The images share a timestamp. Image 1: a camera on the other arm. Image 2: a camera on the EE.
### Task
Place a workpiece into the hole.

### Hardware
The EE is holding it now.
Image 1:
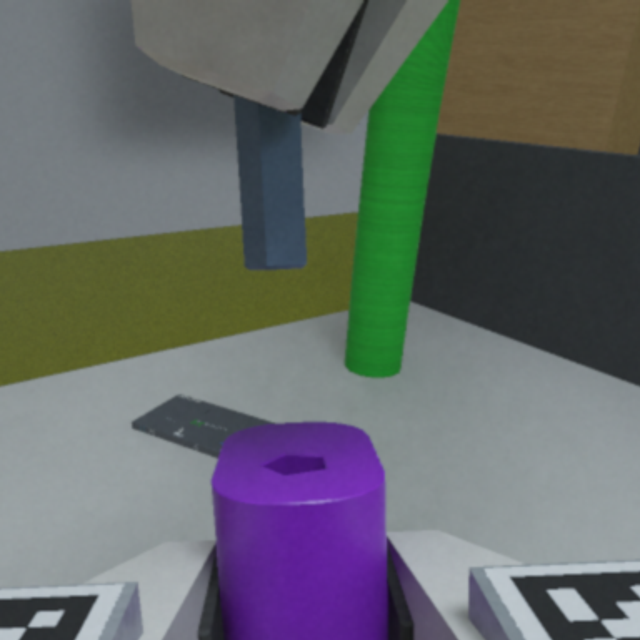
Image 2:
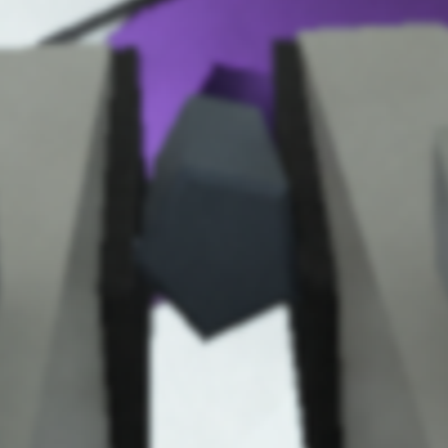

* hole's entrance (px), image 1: (296, 463)
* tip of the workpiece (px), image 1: (278, 268)
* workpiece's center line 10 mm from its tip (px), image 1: (273, 172)
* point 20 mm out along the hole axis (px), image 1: (287, 294)
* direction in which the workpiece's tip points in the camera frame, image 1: [0.05, 0.97, 0.22]
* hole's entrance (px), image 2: (239, 114)
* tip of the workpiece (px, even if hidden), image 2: (213, 149)
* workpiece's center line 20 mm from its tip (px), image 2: (217, 194)
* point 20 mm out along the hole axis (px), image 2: (246, 143)
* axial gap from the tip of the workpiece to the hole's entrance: 22.9 mm
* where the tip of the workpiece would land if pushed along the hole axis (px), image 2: (211, 115)
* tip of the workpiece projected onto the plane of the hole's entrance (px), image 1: (289, 468)

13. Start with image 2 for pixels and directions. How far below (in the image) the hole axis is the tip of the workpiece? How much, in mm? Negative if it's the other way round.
0.0

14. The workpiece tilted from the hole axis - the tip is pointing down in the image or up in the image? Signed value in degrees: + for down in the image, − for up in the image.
0.0
